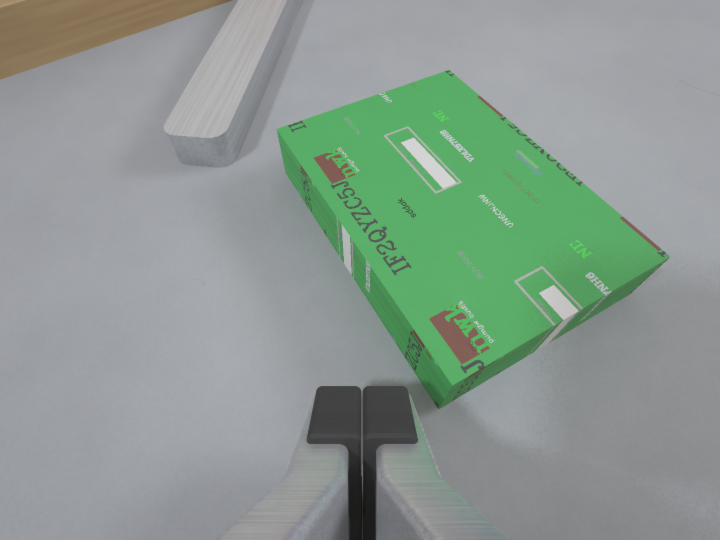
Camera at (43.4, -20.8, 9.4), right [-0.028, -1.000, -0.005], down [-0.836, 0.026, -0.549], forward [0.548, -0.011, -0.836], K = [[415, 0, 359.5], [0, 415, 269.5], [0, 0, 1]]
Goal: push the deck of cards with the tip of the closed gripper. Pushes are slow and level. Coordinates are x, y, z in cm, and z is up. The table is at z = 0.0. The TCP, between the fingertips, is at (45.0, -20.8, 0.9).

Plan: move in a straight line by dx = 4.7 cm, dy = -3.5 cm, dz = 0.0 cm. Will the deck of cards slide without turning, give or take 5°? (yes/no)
no
